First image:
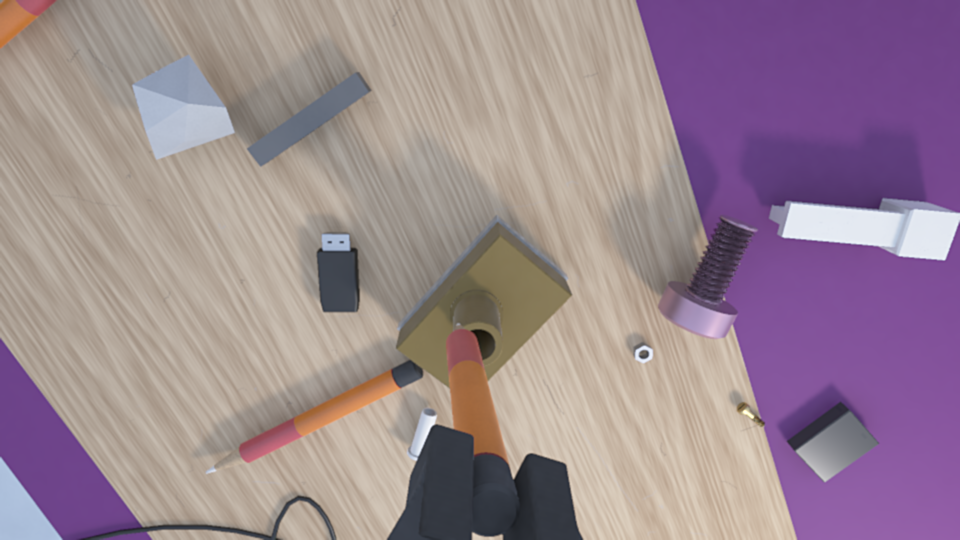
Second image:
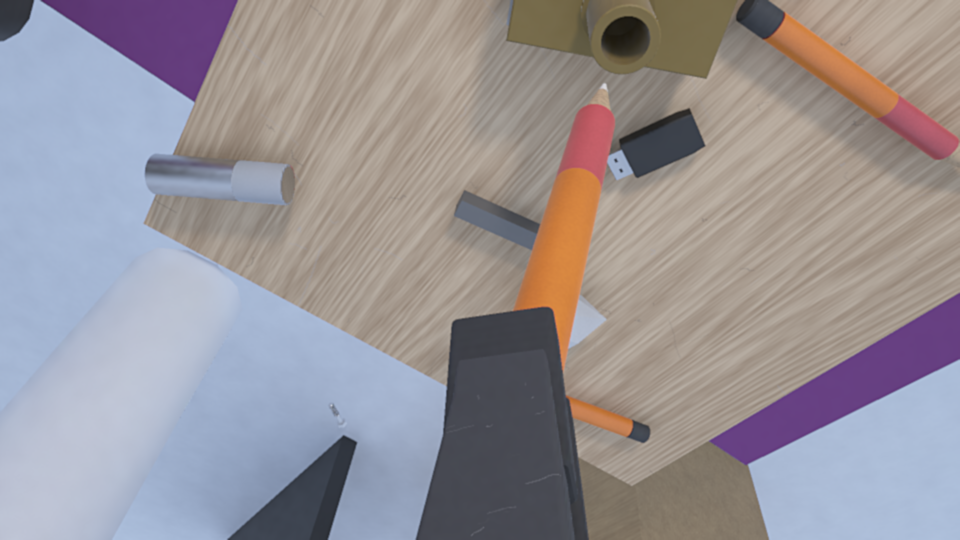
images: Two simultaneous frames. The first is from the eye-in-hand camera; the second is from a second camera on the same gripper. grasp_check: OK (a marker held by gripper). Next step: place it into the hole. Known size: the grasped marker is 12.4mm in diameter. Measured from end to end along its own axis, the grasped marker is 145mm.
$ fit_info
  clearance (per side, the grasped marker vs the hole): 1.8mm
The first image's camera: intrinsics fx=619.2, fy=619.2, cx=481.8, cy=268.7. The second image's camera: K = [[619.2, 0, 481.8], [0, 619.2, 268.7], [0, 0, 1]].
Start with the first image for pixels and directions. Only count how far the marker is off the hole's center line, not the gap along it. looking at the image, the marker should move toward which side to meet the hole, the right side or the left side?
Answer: the right side
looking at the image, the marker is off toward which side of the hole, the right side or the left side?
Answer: the left side
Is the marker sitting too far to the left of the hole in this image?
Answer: Yes
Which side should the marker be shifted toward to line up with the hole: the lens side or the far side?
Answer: the far side
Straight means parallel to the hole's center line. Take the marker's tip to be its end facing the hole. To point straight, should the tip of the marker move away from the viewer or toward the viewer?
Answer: toward
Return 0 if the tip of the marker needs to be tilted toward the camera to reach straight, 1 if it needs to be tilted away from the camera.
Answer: 0
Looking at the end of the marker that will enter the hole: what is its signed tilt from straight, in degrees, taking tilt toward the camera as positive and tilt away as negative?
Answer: -9°
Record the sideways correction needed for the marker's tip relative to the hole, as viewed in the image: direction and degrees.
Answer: Right, 3°
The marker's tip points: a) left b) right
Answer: a
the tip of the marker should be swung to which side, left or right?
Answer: right
